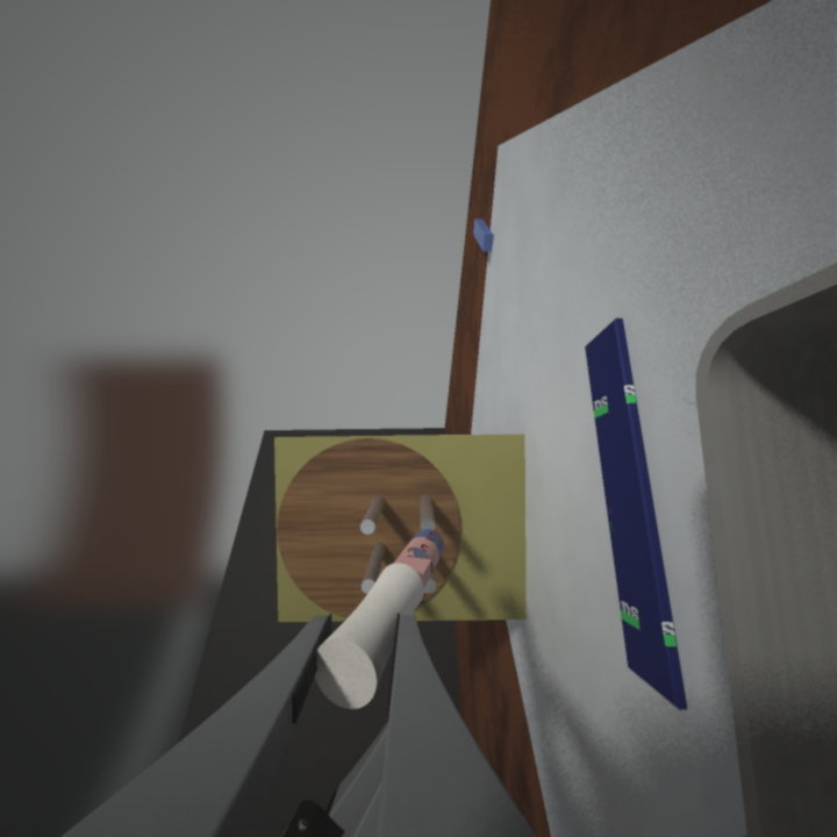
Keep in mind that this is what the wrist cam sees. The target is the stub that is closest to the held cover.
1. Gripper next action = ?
Swing the held cover's rear end 16° right, pivoting on its leading end. Then slide it straight on.
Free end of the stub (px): (427, 526)
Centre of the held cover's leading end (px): (428, 544)
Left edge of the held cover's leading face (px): (414, 543)
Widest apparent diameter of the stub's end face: 15 px
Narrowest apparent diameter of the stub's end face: 15 px
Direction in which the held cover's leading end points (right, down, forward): [0.28, -0.03, 0.96]
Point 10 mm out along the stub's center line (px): (428, 532)
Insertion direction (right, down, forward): [0.00, -0.02, 1.00]
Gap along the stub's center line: 25.6 mm
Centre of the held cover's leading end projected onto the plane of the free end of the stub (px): (427, 526)
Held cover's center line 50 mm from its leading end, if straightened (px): (433, 601)
